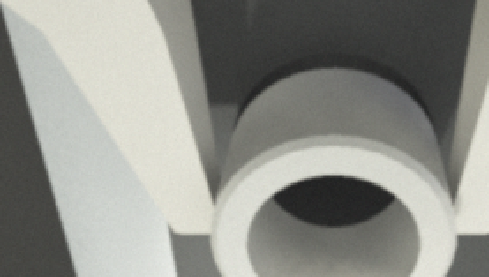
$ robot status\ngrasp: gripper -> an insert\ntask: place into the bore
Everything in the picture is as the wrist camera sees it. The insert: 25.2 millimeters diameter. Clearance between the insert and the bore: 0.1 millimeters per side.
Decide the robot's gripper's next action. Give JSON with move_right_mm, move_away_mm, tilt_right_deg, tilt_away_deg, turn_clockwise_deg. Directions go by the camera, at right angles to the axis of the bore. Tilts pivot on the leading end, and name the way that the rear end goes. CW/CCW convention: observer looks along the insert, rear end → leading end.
{"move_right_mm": 0.0, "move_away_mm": 0.0, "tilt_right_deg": 0, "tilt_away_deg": 0, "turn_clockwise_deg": 0}
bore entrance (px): (334, 151)
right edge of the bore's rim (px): (435, 151)
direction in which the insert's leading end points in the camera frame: [0.00, -0.61, 0.79]
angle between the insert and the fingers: 73°
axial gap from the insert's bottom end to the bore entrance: 4 mm
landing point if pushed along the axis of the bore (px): (333, 151)
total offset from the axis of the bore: 0 mm
